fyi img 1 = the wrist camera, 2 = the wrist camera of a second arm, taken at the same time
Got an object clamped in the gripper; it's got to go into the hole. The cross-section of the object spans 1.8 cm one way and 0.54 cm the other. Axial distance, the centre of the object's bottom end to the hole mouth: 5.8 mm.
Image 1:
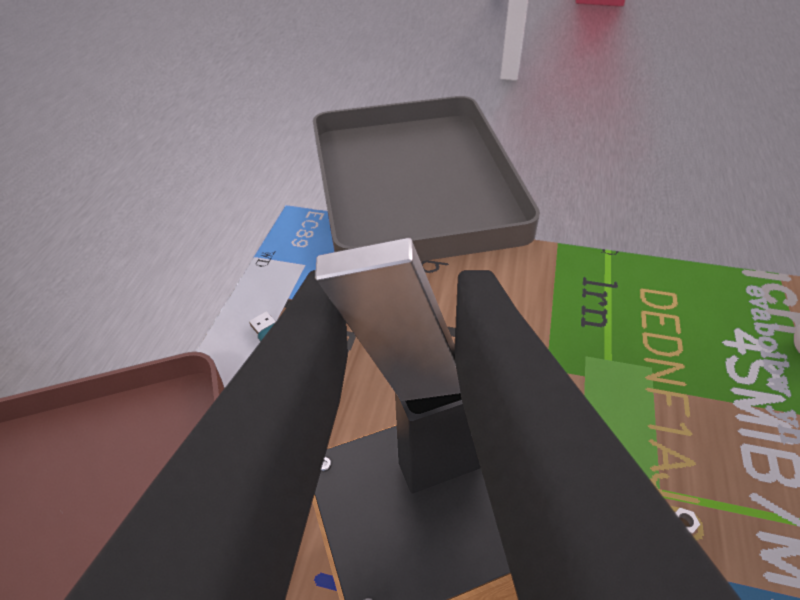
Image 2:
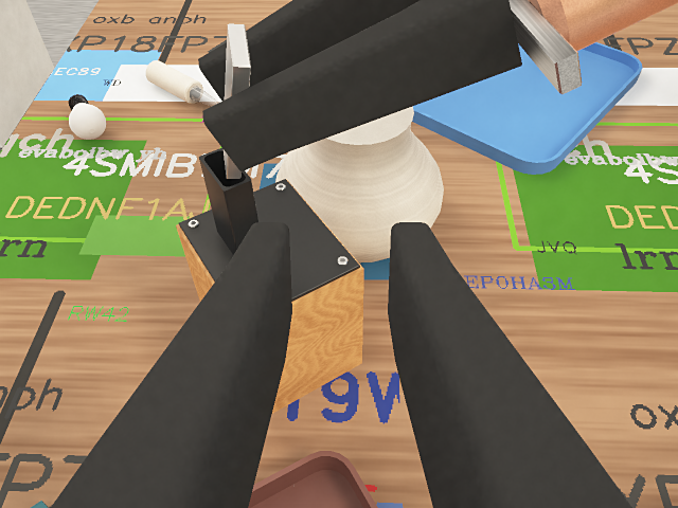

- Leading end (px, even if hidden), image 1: (433, 387)
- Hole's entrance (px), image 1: (443, 389)
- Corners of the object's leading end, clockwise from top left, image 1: (401, 383), (465, 374), (467, 391), (401, 400)
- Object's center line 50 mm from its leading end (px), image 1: (375, 280)
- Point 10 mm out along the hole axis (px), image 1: (445, 367)
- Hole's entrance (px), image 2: (224, 168)
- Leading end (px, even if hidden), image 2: (231, 160)
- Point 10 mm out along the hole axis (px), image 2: (220, 148)
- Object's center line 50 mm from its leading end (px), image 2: (237, 62)
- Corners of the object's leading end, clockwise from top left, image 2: (223, 142), (235, 142), (239, 178), (227, 178)
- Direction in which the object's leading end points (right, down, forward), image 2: [-0.19, 0.48, 0.86]
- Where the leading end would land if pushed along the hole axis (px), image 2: (233, 171)
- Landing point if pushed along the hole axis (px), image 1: (433, 400)
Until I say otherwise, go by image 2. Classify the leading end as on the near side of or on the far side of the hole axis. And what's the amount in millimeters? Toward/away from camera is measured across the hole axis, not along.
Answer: Near side, 3 mm
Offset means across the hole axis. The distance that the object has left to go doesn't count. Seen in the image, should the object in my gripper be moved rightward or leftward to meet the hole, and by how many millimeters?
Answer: Leftward, 3 mm
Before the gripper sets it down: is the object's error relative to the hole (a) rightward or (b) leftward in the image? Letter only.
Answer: a
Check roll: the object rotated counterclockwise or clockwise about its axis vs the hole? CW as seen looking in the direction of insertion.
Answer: Clockwise
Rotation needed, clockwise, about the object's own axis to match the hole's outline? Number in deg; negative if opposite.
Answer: -20.6
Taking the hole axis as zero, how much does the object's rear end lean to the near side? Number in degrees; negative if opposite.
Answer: 14.9
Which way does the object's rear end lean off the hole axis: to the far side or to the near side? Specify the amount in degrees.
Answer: Near side, 14.9 deg
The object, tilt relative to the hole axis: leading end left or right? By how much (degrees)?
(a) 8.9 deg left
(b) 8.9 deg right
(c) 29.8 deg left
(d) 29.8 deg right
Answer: a
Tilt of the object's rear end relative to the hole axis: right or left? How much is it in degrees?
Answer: Right, 8.9 deg
